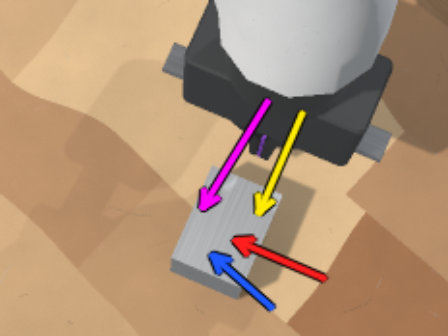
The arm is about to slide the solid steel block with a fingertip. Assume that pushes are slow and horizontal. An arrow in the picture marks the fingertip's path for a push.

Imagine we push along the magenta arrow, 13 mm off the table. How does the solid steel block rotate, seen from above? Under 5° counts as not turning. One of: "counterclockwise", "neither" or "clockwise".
counterclockwise
